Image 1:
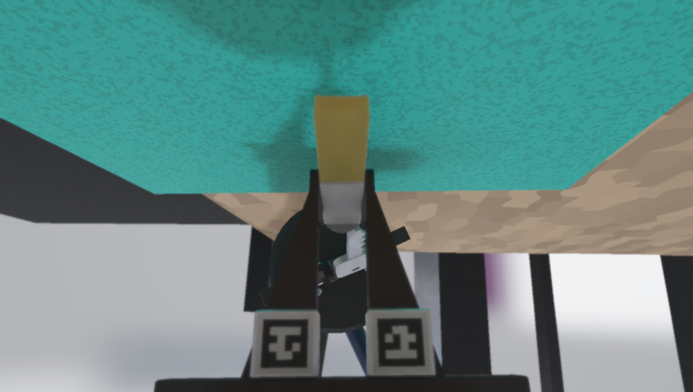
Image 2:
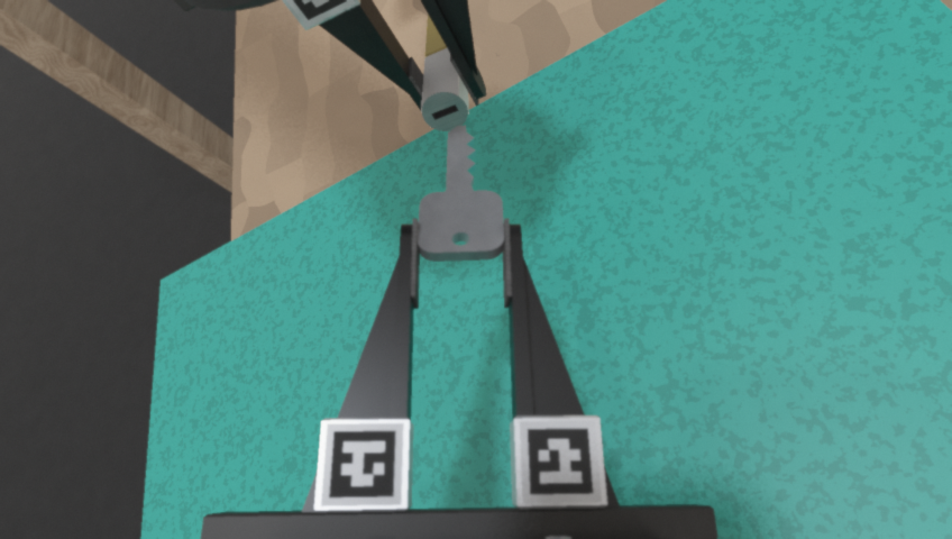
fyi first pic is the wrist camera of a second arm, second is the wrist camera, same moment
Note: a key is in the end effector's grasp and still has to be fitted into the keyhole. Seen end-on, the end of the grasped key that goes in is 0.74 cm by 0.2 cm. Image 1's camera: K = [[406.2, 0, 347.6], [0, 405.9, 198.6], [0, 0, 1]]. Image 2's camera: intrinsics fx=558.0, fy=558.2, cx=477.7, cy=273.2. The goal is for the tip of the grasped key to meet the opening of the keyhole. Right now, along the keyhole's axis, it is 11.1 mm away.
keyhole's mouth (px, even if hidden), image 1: [342, 214]
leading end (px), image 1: [357, 228]
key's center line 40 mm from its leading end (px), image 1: [354, 264]
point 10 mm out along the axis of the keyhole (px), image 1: [342, 226]
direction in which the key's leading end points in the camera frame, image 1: [0.01, -0.48, -0.88]
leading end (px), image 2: [461, 128]
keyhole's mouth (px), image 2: [444, 112]
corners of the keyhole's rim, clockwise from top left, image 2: [431, 113], [455, 104], [458, 110], [434, 120]
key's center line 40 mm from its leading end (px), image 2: [461, 234]
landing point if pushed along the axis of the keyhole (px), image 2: [461, 104]
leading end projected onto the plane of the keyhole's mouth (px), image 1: [358, 215]
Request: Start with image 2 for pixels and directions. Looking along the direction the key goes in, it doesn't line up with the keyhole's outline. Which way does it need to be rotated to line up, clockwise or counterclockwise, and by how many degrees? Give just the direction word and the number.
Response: counterclockwise 22
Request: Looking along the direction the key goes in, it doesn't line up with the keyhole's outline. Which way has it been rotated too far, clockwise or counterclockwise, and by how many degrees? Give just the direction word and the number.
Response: clockwise 22
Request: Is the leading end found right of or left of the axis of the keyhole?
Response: right
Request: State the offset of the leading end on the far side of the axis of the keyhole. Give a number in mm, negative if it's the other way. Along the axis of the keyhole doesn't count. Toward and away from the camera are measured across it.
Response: -3
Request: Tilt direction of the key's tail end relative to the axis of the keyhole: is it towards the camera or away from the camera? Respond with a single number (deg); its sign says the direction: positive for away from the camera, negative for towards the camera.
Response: -1
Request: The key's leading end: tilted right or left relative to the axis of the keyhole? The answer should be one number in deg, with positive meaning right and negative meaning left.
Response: 0
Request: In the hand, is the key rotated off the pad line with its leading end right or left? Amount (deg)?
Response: 0°
